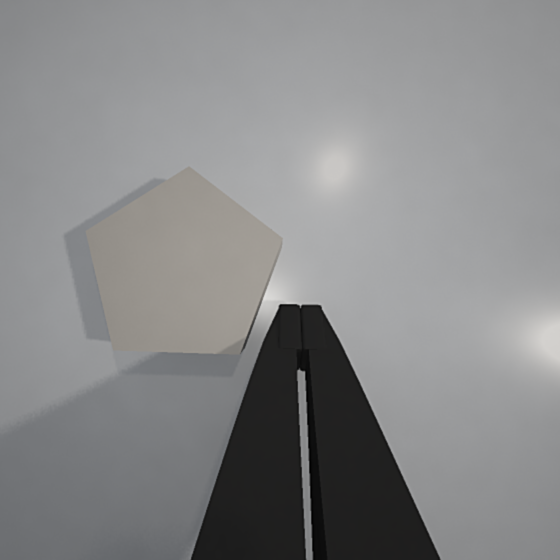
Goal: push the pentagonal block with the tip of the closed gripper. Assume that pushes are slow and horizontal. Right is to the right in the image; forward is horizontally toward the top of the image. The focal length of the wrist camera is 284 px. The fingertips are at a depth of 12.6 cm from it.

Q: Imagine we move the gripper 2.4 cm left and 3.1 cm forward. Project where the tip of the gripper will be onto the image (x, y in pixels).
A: (246, 248)

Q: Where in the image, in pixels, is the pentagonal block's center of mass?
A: (189, 269)

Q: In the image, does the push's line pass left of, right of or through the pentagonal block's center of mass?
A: Right of it

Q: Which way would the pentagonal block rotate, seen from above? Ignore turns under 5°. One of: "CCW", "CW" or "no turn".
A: CCW
